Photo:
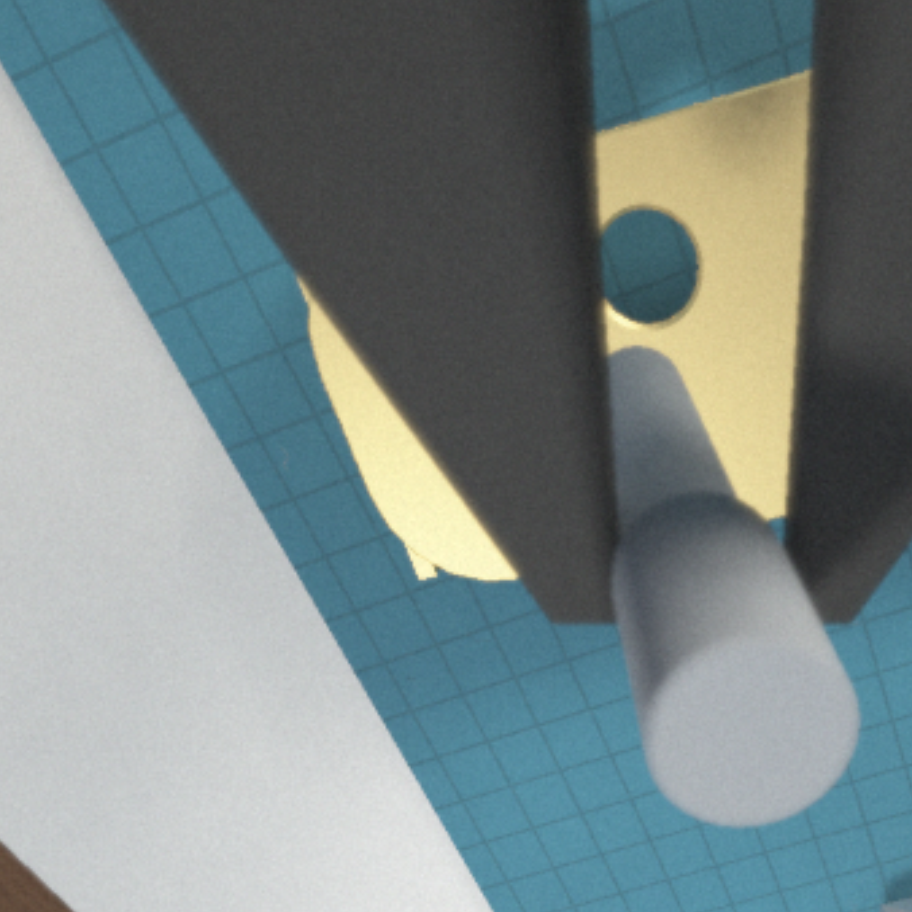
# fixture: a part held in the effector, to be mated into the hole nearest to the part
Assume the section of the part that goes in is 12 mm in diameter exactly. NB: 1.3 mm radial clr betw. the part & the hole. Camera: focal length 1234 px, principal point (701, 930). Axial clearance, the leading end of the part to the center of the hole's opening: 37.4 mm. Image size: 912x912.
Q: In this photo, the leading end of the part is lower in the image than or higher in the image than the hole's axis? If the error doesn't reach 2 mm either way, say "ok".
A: lower
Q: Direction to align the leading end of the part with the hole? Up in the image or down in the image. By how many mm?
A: up, 6.9 mm
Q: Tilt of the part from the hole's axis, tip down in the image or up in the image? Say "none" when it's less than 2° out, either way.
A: none
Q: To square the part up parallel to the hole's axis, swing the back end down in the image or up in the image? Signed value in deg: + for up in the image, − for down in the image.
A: 0
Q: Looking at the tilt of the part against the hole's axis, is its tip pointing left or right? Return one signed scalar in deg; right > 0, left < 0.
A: -8
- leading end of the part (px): (636, 399)
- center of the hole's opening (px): (646, 269)
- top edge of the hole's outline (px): (644, 209)
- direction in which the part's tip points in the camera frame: [-0.14, -0.62, 0.77]
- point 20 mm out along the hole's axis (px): (640, 302)
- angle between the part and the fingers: 73°
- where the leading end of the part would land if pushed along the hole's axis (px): (647, 322)
